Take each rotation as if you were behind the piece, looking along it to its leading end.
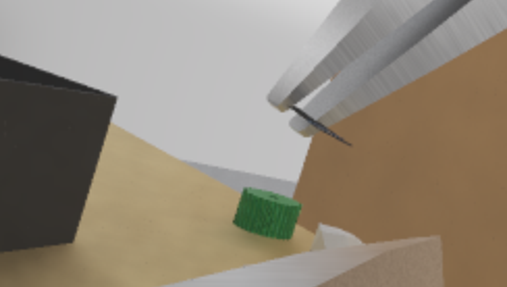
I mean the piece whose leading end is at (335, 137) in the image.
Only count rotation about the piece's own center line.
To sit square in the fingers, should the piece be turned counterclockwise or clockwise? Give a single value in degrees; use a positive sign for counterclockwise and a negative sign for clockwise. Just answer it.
20
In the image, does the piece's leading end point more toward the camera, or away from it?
toward
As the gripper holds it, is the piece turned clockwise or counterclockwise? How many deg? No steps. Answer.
clockwise, 20 degrees
